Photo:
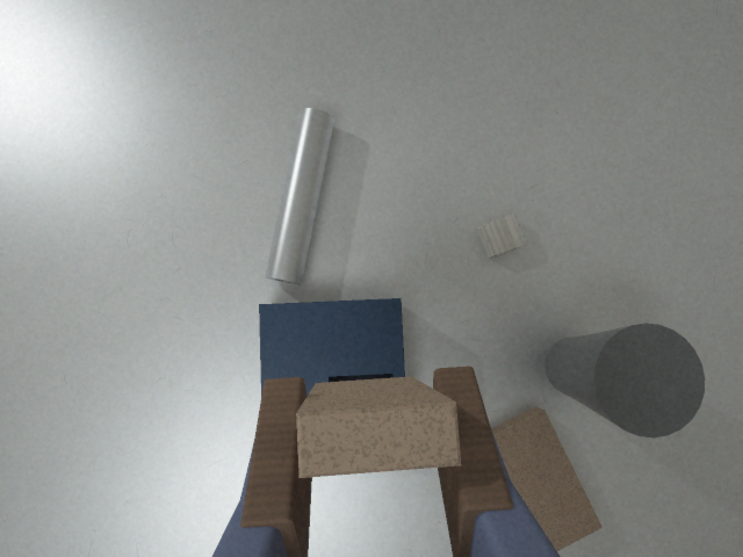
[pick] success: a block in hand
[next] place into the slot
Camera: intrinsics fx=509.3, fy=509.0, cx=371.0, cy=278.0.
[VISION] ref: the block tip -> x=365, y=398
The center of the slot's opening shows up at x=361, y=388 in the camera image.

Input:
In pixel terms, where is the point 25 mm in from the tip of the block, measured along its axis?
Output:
x=368, y=409
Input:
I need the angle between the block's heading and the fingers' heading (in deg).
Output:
42
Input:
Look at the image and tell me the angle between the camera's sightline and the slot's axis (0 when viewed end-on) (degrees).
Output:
7
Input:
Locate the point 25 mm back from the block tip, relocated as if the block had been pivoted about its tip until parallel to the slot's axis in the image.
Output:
x=367, y=411
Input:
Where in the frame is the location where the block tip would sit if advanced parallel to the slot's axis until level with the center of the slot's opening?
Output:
x=361, y=373
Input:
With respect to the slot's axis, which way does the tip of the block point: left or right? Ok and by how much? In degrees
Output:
1 degree left
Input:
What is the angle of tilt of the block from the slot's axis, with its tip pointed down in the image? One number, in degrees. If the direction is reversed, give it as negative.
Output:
1
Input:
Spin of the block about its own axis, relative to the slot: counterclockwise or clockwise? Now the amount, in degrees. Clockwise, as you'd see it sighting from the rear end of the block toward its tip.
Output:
1 degree counterclockwise
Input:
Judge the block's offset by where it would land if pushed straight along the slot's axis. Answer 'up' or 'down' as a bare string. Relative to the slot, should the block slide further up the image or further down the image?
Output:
down
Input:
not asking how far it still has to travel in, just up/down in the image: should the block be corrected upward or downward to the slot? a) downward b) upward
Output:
a
